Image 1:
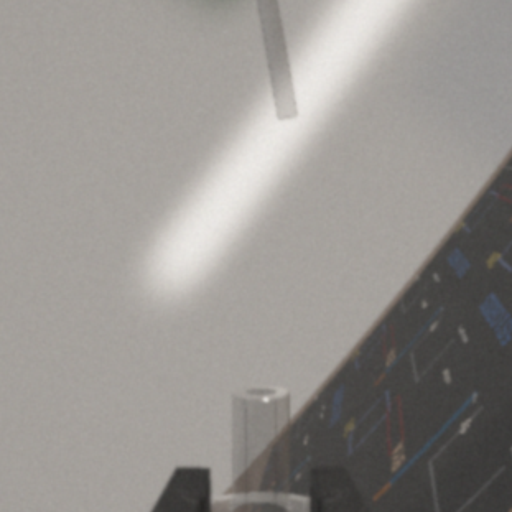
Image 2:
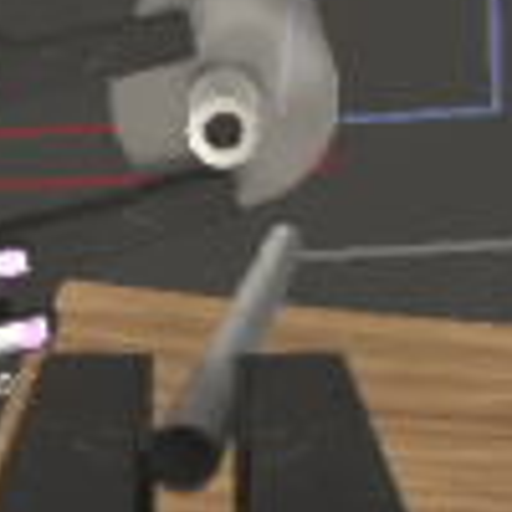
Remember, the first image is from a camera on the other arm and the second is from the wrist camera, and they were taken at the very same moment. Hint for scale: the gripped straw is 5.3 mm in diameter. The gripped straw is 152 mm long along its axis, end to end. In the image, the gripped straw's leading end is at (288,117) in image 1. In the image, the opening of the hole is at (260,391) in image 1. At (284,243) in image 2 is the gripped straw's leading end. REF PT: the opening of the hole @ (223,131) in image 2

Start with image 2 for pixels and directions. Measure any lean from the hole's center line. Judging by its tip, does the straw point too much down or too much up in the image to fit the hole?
down
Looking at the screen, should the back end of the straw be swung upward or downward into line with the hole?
downward
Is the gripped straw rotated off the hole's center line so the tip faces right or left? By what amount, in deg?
4° right
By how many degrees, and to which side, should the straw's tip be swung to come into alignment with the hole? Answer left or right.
4 degrees, left
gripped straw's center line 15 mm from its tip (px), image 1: (277,59)
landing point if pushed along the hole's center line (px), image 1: (287,384)
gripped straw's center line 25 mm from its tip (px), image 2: (276,261)
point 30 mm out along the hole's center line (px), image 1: (260,263)
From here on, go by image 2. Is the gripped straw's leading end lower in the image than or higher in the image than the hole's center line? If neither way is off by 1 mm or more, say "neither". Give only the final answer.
lower
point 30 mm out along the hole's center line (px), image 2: (221,165)
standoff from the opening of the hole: 65.3 mm
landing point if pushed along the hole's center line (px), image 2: (275,155)
